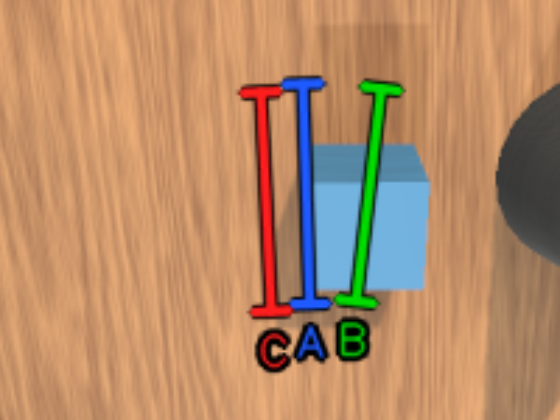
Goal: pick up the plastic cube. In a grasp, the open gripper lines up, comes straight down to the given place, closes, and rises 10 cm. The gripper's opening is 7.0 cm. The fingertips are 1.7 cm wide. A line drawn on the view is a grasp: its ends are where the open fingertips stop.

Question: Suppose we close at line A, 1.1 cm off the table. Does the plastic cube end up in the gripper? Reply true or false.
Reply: true
